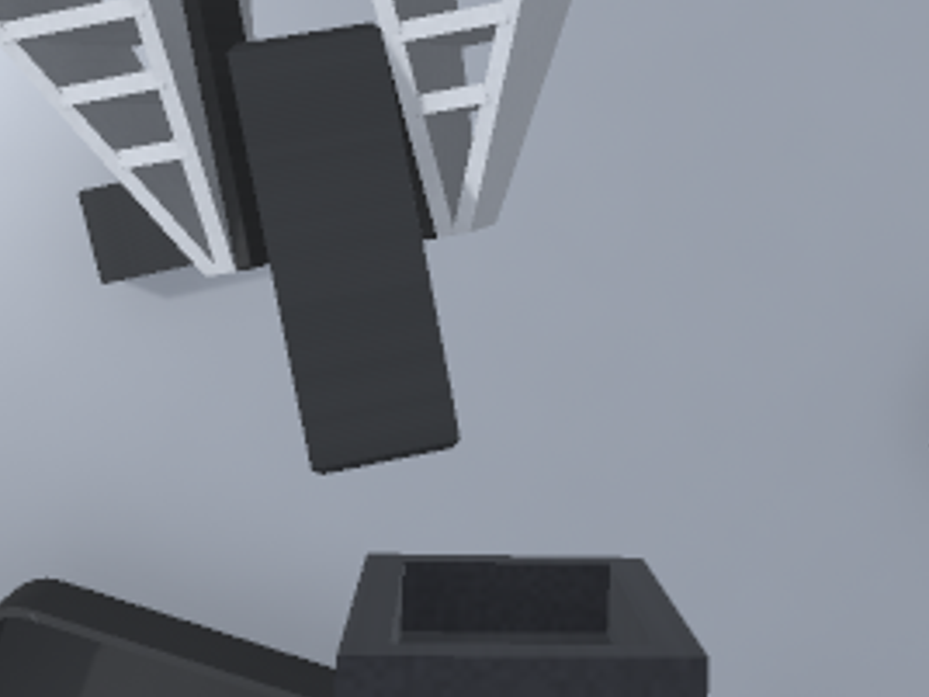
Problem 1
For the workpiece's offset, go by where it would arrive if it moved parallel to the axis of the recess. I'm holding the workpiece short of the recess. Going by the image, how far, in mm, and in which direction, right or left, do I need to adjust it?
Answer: 12 mm, right
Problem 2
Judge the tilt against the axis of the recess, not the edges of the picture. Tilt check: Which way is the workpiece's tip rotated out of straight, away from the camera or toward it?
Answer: The tip is rotated 4° away from the camera.
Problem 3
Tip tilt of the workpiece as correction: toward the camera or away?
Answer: As correction, the tip should be tilted 4° toward the camera.
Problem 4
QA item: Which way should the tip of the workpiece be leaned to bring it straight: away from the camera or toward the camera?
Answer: The tip should be leaned 4° toward the camera.
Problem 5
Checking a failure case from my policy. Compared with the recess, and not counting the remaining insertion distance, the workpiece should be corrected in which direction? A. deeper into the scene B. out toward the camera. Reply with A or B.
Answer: B
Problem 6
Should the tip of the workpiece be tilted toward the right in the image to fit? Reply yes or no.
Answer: no
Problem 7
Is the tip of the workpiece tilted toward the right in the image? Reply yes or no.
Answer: yes
